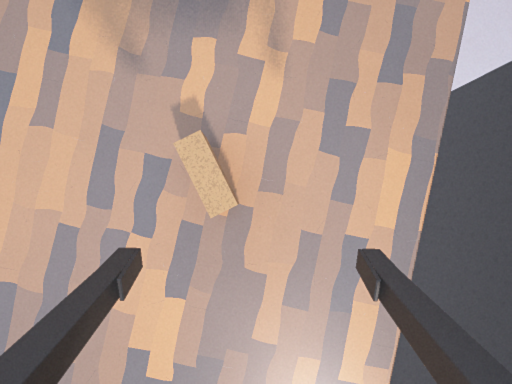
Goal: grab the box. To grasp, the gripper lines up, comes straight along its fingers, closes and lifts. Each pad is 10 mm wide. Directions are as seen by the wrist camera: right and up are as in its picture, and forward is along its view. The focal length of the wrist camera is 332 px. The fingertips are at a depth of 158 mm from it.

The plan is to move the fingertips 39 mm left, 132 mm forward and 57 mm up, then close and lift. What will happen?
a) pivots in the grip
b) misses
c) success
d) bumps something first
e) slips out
c

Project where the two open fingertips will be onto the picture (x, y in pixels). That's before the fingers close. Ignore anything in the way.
(149, 161) and (266, 162)

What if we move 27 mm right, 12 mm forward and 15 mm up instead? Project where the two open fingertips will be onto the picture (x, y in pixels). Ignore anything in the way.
(202, 222) and (401, 223)

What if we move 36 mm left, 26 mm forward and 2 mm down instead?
(92, 252) and (277, 253)

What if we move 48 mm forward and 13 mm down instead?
(168, 263) and (333, 264)
